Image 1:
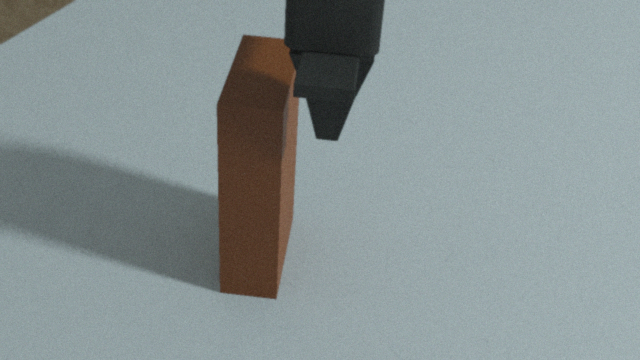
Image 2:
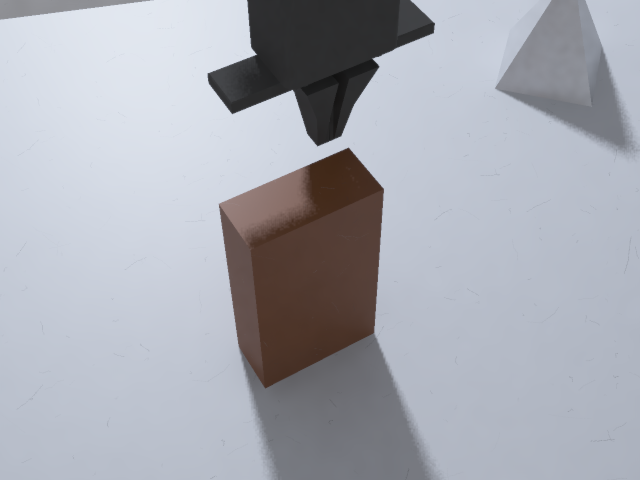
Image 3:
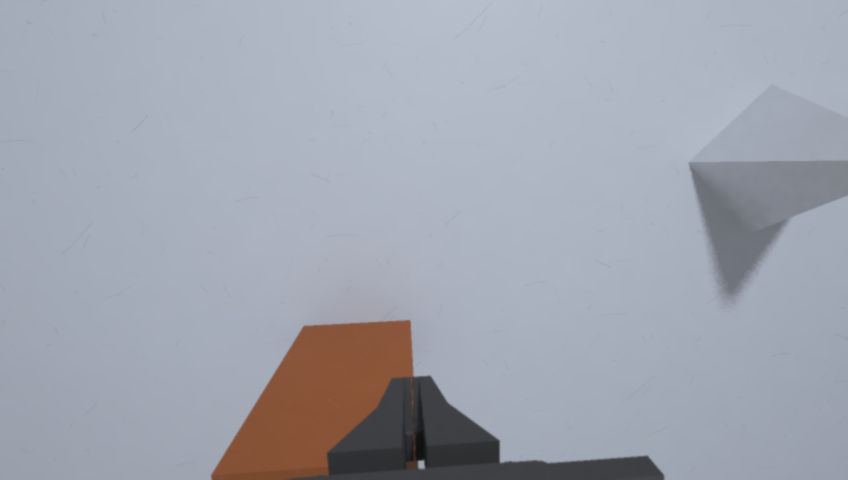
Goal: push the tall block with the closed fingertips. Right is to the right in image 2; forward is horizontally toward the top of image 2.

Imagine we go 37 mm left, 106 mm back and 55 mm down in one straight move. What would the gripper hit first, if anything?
The tall block
